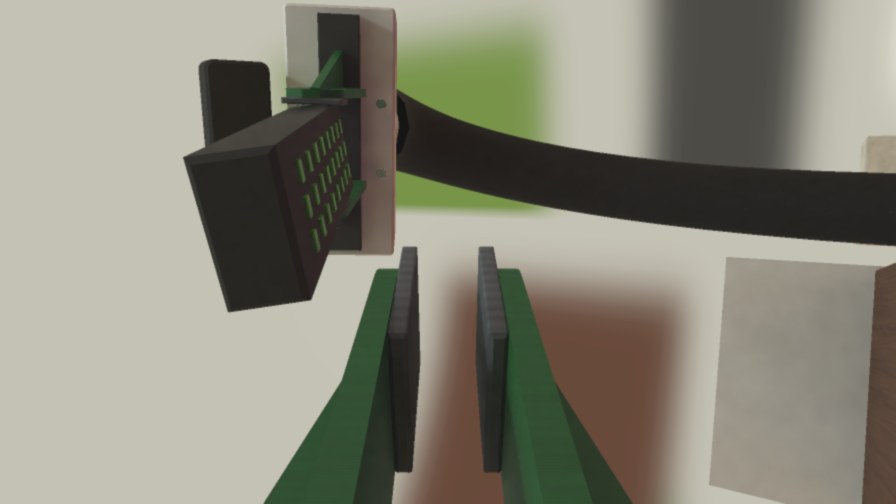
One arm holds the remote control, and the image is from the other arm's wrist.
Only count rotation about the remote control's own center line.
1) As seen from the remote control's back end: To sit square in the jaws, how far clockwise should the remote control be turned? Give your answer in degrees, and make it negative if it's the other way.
-9
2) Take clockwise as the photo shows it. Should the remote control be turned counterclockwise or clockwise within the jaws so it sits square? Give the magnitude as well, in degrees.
clockwise, 9°
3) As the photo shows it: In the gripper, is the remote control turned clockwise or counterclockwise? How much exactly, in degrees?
counterclockwise, 9°
